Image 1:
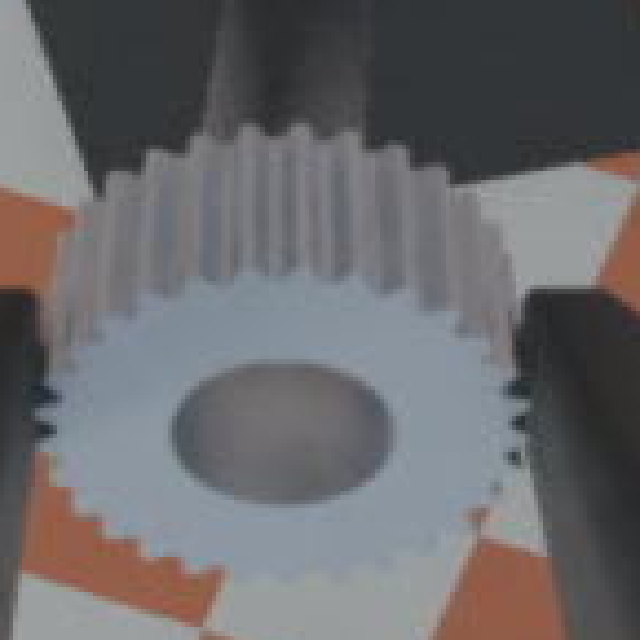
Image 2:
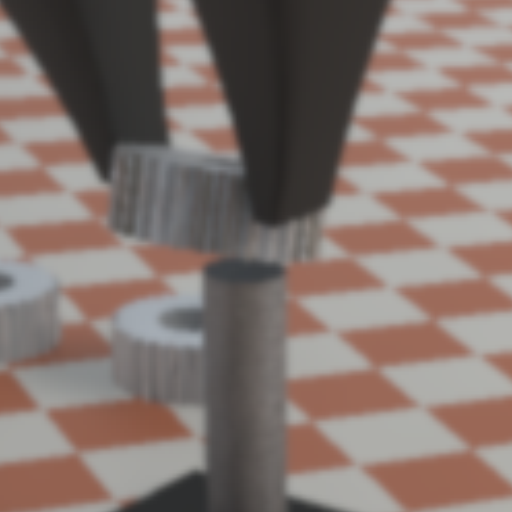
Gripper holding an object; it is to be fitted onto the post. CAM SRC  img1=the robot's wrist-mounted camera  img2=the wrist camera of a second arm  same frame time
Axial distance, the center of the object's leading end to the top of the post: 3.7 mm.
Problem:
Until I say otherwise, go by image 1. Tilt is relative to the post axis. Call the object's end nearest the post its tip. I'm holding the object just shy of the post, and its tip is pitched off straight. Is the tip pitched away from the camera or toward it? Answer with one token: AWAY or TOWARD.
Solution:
TOWARD
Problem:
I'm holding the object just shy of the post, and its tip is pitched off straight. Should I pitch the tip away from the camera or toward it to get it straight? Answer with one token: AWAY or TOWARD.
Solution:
AWAY
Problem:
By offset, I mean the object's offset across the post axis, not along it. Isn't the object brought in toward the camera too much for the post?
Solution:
Yes
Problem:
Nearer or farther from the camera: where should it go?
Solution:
farther
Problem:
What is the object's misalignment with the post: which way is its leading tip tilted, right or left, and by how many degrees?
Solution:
Left, 5 degrees
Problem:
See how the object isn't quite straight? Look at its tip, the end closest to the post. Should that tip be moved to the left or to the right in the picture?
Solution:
Right
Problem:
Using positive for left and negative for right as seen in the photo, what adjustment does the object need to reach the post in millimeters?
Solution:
+0.8 mm
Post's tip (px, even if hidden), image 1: [265, 301]
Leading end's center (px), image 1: [281, 289]
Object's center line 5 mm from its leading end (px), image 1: [282, 365]
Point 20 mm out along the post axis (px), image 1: [238, 565]
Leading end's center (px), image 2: [213, 242]
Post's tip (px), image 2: [244, 269]
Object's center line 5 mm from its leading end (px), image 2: [218, 199]
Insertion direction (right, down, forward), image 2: [-0.04, 0.88, 0.46]
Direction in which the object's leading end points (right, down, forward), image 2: [-0.16, 0.95, 0.27]
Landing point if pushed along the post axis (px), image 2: [214, 273]
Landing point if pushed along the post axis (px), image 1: [285, 247]
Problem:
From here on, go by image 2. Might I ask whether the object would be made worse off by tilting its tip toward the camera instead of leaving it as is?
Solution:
Yes
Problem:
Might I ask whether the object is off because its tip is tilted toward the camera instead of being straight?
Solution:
Yes
